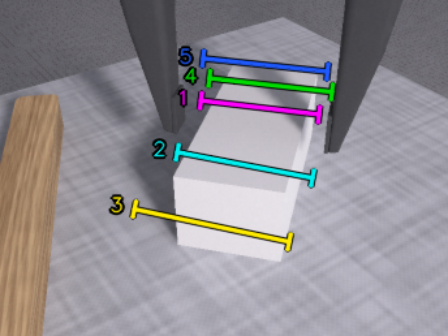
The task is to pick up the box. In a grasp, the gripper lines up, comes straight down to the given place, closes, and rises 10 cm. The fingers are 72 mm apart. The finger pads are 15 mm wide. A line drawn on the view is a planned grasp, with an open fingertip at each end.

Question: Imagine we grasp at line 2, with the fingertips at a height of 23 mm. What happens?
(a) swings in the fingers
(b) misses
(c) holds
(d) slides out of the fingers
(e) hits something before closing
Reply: c
